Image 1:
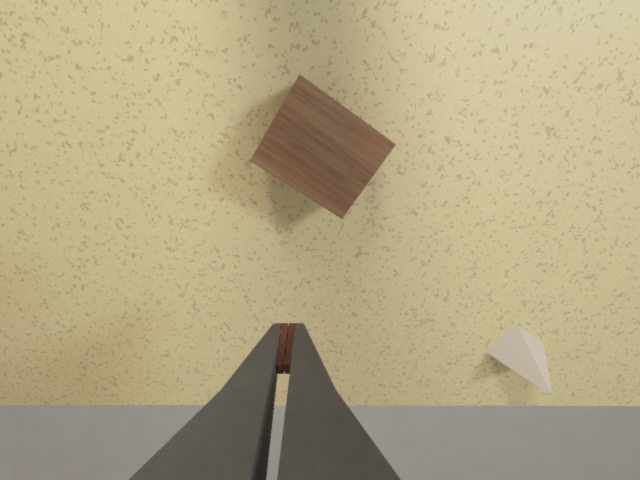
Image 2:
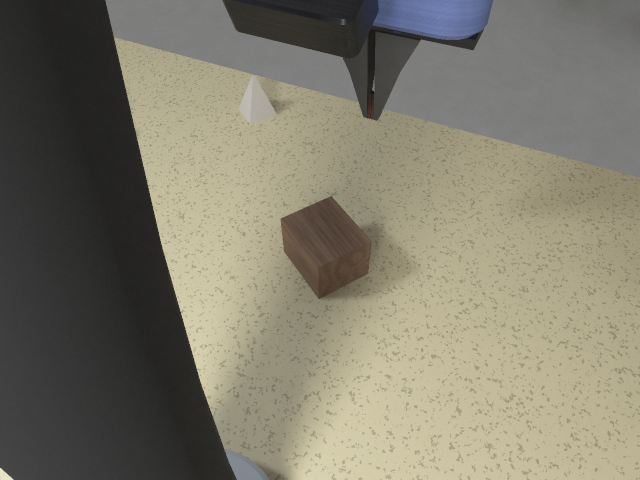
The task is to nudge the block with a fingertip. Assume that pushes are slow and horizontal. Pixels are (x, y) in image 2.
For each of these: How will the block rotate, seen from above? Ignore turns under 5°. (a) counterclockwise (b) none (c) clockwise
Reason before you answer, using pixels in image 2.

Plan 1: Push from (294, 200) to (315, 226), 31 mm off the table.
Center of mass: (325, 246)
The line of the push goes through the center of mass.
That leaves almost no lever to turn it.
Answer: b
